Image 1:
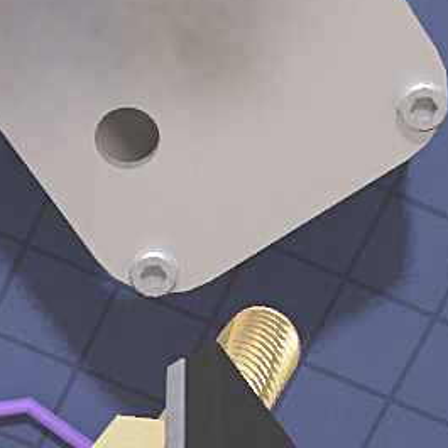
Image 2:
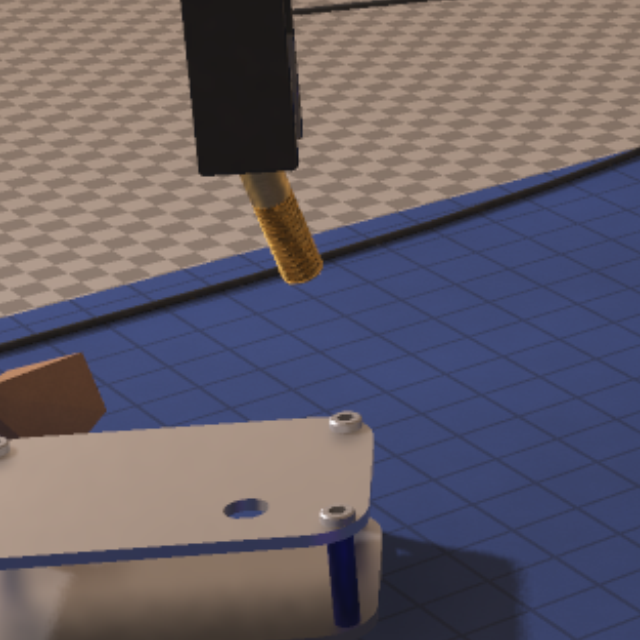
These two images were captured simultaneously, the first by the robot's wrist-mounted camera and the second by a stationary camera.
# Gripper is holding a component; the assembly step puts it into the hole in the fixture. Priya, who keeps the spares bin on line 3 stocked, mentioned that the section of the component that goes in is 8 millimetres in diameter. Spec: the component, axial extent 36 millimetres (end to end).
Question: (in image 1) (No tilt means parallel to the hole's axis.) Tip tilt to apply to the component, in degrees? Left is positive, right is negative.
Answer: +19°
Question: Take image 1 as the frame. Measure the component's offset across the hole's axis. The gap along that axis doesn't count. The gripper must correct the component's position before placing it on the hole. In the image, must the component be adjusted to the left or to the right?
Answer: To the left
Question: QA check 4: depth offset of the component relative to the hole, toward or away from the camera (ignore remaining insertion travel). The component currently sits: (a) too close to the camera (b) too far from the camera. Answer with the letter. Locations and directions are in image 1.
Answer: b
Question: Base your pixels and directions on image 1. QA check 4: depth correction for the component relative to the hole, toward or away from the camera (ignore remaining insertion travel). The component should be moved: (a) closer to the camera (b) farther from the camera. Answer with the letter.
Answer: a
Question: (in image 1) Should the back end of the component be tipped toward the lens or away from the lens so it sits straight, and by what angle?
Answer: Away from the lens, 4°
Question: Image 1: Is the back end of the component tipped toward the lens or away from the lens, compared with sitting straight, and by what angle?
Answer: Toward the lens, 4°
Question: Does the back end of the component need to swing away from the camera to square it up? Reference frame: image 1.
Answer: Yes
